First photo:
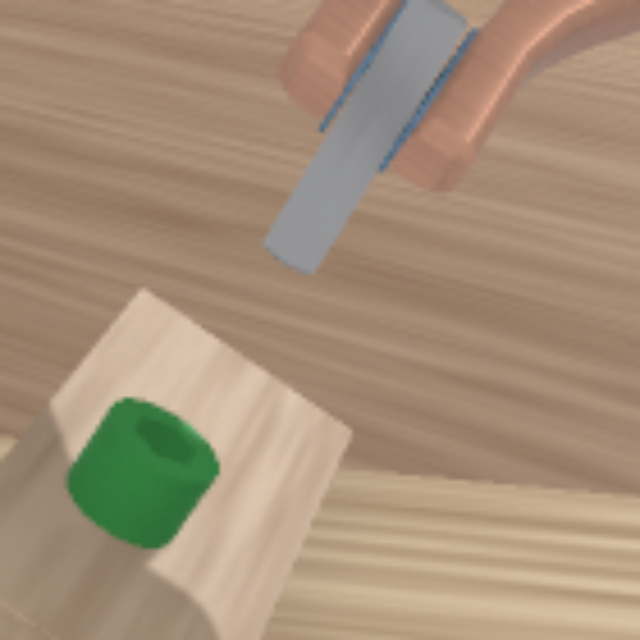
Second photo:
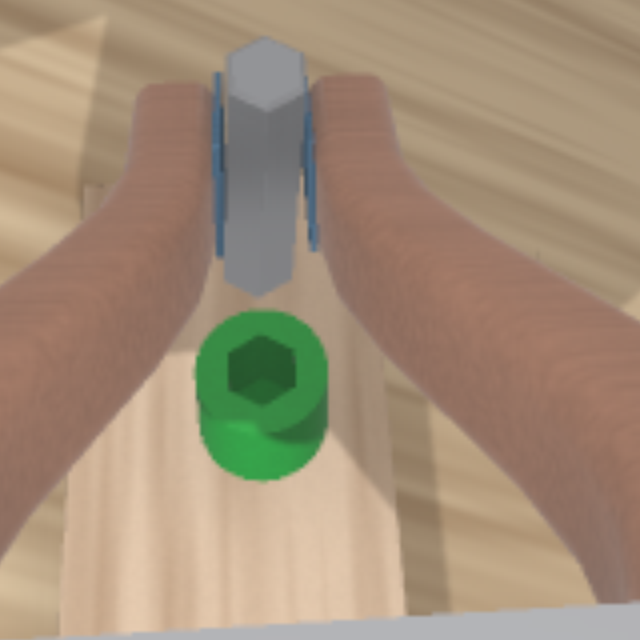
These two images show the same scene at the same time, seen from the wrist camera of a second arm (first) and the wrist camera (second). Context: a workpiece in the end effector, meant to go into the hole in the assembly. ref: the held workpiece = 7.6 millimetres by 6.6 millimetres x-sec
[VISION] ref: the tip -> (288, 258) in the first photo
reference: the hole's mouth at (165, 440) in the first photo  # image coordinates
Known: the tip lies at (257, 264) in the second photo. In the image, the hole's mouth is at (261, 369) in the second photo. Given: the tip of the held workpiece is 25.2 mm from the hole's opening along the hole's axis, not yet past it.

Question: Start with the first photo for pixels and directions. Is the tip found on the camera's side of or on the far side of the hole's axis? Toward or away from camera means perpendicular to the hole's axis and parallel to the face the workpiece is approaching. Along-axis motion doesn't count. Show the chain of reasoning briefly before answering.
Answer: The first photo: tip at (288, 258), hole at (165, 440)
The second photo: tip at (257, 264), hole at (261, 369)
Let g be the gap along the axis, d the offset away from the first photo's camera, and s the offset to the right in the first photo
s ≈ -0.1 mm
In the first photo it looks 24.1 mm out along the axis: 0.9 g + 0.44 d = 24.1
In the second photo it looks 9.5 mm out along the axis: 0.49 g - 0.87 d + 0.02 s = 9.5
Solving: g = 25.2 mm, d = 3.3 mm
Answer: Far side
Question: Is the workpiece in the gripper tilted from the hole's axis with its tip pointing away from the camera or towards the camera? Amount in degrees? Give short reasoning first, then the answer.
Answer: If it were straight, the workpiece would be seen about 70° from end-on
It's seen about 74° from end-on
Its rear end leans 74 - 70 = 4° away from the camera, so its tip points towards the camera
Answer: 4 degrees towards
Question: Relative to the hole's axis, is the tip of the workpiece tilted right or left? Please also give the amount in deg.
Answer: 3 degrees right
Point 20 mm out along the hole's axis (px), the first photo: (258, 304)
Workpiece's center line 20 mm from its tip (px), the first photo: (383, 103)
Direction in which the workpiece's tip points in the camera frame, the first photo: [-0.51, 0.78, 0.36]
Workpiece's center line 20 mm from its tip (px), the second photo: (262, 149)
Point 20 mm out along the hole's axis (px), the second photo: (256, 263)
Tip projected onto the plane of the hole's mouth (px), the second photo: (263, 399)
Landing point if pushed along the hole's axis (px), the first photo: (171, 429)
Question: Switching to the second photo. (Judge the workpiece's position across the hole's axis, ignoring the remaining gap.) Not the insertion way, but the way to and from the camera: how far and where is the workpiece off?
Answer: 3.4 mm too close to the camera
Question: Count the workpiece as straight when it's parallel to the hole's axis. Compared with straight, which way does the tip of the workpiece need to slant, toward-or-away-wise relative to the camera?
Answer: Toward the camera
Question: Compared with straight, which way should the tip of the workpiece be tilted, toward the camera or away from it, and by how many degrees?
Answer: Toward the camera, 4°
